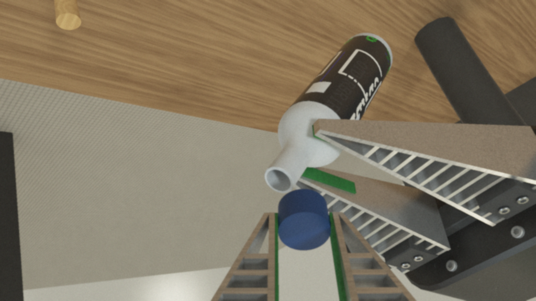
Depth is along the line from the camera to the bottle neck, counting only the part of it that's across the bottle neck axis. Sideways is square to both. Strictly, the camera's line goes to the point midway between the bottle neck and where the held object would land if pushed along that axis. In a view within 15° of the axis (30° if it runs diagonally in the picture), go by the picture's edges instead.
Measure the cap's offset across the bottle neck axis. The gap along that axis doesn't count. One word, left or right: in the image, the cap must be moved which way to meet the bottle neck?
left
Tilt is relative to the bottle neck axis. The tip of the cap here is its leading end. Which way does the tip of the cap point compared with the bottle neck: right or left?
Left
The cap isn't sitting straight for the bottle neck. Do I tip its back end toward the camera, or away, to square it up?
Away
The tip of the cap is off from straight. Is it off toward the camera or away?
away
